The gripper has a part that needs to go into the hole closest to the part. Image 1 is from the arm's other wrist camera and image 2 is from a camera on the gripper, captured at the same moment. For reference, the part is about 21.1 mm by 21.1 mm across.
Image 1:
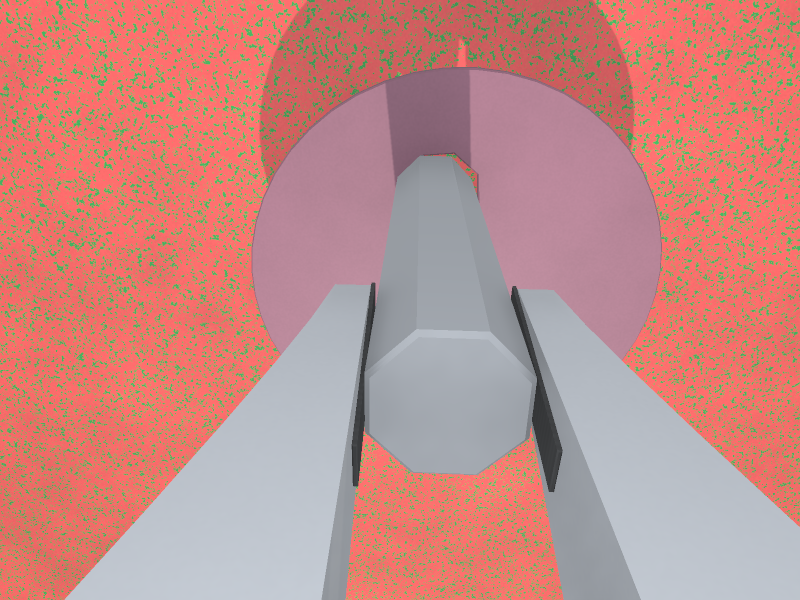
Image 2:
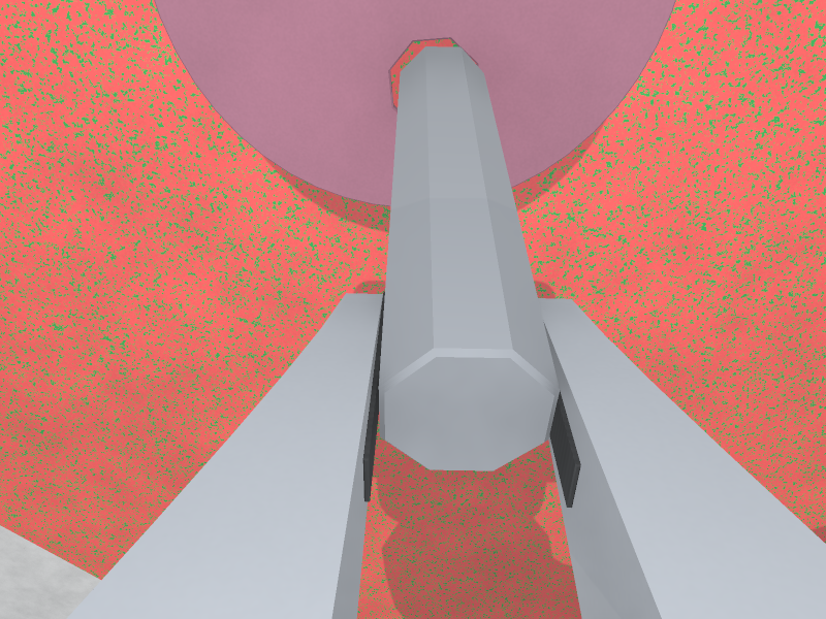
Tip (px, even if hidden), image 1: (433, 192)
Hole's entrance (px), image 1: (439, 192)
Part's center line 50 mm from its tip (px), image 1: (437, 247)
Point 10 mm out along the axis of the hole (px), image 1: (440, 204)
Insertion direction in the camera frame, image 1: [0.03, -0.48, 0.88]
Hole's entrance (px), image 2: (434, 86)
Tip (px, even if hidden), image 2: (441, 88)
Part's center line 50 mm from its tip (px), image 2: (448, 177)
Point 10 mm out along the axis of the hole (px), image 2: (434, 97)
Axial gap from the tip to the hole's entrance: 0.9 mm
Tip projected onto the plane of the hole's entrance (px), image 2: (441, 87)
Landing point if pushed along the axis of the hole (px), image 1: (433, 191)
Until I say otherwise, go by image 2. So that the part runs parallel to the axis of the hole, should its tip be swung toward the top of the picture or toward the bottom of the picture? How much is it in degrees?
Down, 4°
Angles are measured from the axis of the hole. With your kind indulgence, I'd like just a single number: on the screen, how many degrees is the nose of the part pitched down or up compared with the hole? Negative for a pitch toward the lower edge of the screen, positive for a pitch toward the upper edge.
+4°
